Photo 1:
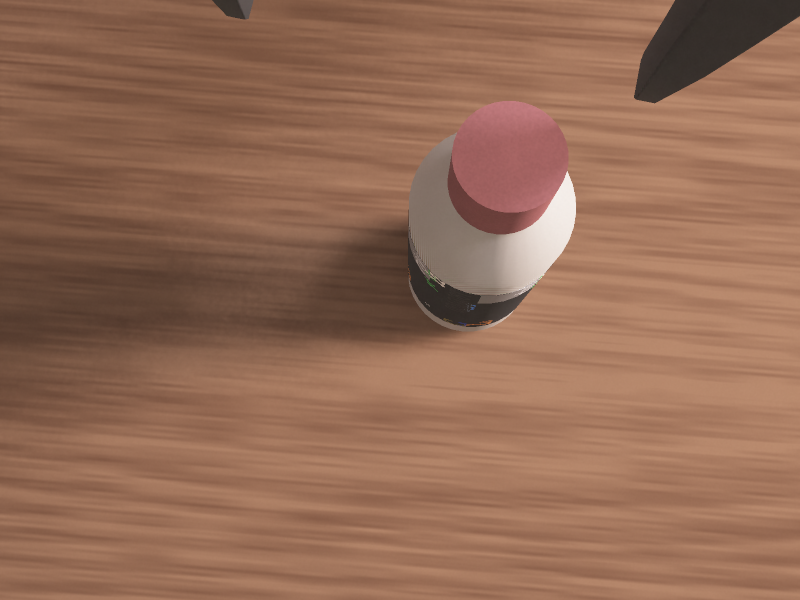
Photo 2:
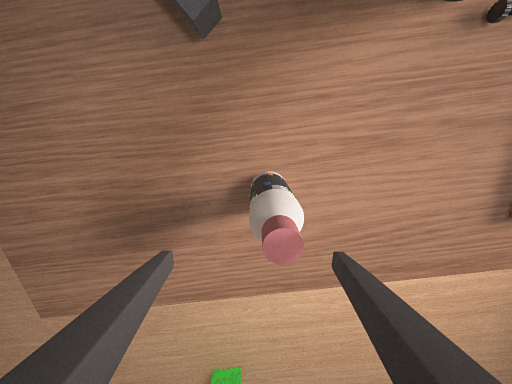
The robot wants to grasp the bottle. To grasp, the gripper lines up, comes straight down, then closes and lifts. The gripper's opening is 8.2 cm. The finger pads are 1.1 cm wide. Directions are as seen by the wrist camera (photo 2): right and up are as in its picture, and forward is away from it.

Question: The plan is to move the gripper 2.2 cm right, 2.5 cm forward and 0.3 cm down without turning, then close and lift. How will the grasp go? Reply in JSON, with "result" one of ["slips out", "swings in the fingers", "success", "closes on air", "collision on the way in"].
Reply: {"result": "closes on air"}

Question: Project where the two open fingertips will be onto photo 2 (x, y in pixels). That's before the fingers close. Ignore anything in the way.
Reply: [224, 250] and [351, 251]

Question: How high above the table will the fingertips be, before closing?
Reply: 14.9 cm
